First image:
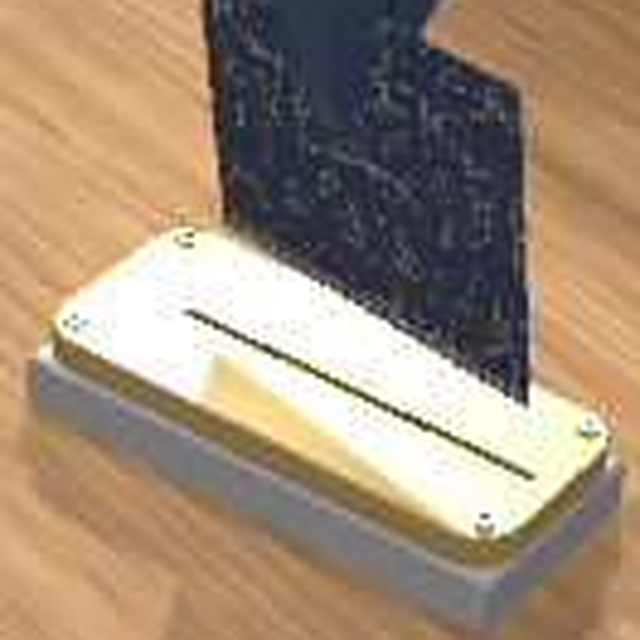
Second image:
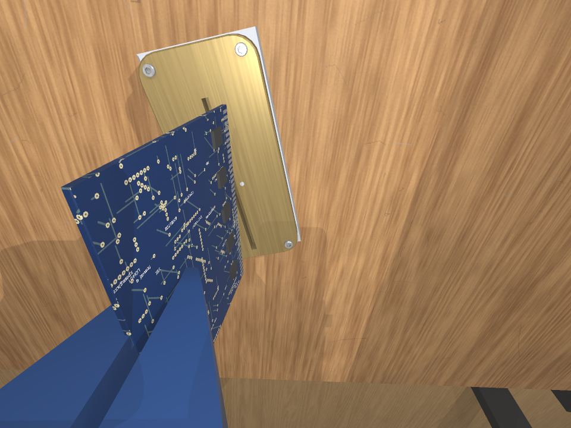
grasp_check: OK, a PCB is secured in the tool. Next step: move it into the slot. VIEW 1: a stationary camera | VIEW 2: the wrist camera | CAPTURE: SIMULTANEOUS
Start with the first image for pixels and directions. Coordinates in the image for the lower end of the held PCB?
(372, 312)

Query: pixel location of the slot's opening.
(355, 391)

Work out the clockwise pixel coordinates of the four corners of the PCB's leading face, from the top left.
(230, 230), (236, 226), (523, 400), (517, 404)

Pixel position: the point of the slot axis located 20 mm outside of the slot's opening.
(365, 303)

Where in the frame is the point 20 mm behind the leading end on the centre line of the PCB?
(366, 227)

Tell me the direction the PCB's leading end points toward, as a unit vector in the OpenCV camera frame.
[0.07, 0.76, 0.64]

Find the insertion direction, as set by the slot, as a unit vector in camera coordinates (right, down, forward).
[-0.08, 0.82, 0.57]

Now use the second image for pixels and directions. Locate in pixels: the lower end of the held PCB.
(234, 201)

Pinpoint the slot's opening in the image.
(233, 185)

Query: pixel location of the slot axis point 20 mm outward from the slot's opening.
(226, 207)

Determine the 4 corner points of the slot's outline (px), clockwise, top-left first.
(201, 100), (208, 98), (256, 248), (251, 248)

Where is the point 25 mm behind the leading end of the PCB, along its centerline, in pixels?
(212, 235)

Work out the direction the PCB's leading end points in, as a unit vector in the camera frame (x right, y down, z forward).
[0.16, -0.50, 0.85]

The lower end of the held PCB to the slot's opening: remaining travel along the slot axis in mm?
16 mm

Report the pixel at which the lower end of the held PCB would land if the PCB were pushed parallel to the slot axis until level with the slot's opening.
(239, 183)

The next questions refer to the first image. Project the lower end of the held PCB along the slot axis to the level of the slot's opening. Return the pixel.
(363, 384)

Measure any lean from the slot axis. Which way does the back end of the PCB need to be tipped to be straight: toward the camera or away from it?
The back end needs to be tipped away from the camera.

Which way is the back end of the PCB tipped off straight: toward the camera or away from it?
The back end is tipped toward the camera.

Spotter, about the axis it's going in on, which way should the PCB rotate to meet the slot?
Counterclockwise

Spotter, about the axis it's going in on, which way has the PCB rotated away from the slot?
Clockwise

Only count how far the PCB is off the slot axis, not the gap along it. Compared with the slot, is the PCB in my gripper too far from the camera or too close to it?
It's too far from the camera.

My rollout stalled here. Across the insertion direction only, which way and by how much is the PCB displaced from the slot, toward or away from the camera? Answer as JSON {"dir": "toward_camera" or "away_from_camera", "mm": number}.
{"dir": "away_from_camera", "mm": 3}

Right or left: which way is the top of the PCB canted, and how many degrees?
Left, 8 degrees

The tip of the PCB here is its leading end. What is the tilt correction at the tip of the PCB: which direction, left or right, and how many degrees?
Left, 8°

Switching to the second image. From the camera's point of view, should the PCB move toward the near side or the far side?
Toward the far side.

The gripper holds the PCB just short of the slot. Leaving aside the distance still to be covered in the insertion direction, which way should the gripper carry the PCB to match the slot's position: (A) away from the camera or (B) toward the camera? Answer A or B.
A
